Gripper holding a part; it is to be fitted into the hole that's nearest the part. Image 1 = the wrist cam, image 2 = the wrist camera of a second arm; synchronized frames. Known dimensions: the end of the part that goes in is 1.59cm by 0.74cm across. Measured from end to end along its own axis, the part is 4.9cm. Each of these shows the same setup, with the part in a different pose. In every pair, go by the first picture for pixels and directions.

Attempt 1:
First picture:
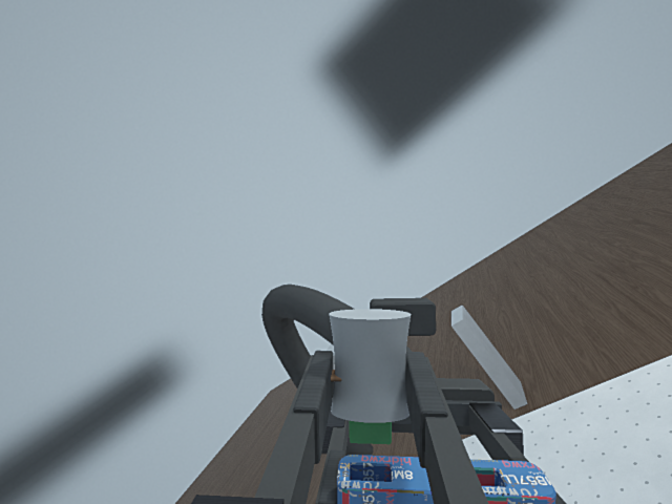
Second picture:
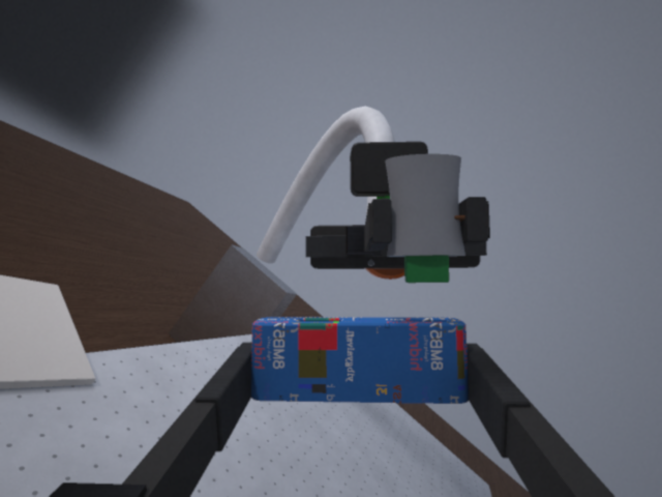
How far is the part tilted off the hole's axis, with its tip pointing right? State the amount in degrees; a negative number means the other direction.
0
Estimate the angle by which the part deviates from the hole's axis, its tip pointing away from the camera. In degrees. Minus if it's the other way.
0
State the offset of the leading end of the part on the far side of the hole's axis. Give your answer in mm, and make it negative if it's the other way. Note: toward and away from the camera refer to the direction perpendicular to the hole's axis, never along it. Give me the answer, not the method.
0.0
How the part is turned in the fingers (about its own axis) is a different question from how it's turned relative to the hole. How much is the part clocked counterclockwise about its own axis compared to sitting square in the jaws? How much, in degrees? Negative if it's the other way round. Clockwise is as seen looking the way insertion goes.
0
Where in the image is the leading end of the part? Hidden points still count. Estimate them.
(370, 437)
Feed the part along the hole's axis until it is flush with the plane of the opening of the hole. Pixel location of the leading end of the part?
(370, 471)

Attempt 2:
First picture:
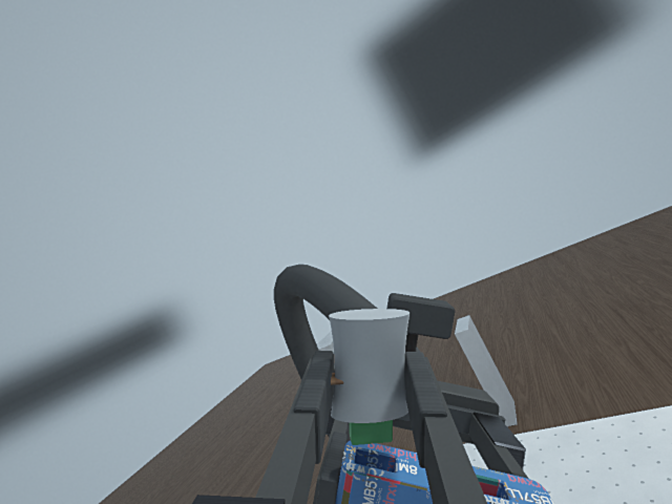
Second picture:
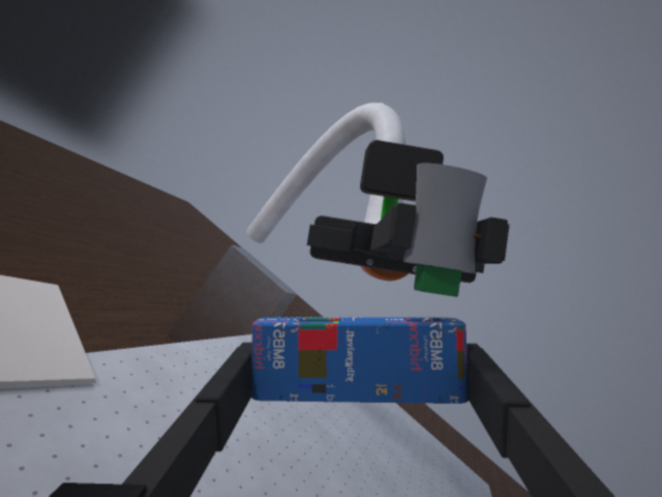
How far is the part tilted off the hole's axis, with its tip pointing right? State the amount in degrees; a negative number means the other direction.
10
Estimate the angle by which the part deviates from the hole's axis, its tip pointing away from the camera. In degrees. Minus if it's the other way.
0
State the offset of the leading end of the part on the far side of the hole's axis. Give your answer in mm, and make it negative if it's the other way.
-2.1
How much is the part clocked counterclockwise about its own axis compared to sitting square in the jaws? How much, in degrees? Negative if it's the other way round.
10
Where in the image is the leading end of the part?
(370, 437)
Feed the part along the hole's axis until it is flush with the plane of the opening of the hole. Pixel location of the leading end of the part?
(366, 460)

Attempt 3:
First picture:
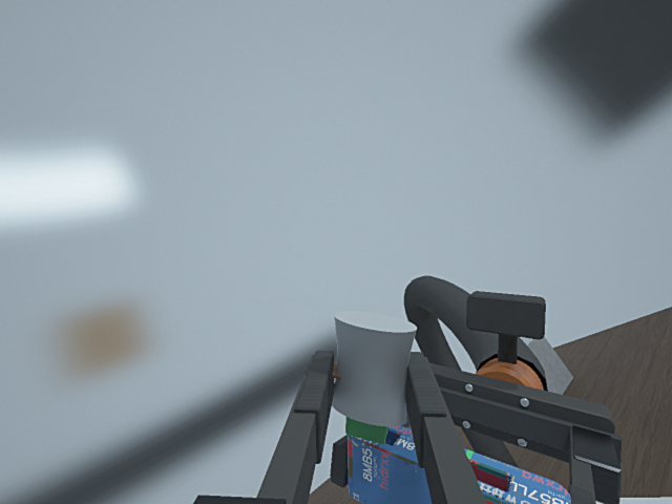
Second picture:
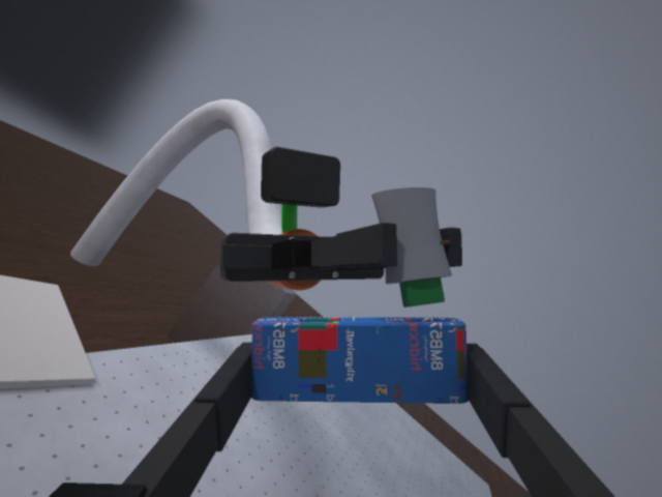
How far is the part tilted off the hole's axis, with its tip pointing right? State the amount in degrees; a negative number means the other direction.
-4
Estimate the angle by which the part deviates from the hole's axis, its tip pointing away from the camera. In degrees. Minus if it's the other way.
9
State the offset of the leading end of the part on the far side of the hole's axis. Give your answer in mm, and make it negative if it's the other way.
-7.7
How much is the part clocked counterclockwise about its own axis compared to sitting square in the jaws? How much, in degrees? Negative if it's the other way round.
-14
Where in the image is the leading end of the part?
(366, 432)
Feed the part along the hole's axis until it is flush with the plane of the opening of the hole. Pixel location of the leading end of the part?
(366, 444)
